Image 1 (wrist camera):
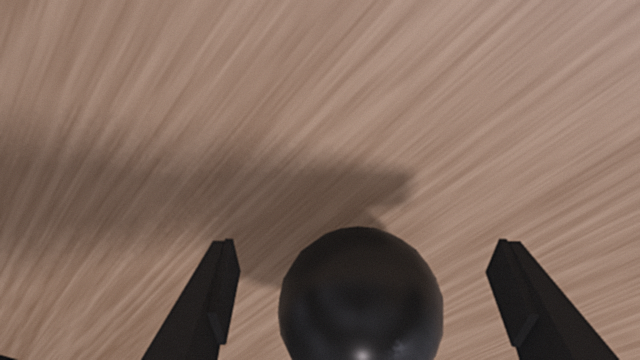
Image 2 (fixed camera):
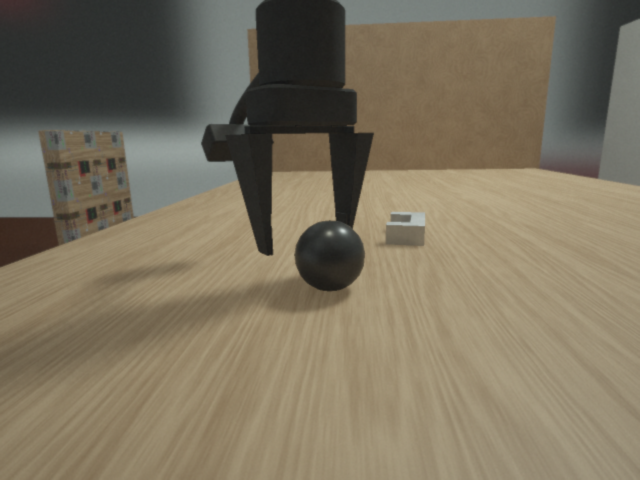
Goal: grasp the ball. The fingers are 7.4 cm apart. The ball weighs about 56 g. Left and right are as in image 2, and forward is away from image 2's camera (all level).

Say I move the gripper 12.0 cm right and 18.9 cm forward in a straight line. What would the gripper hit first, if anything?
Nothing
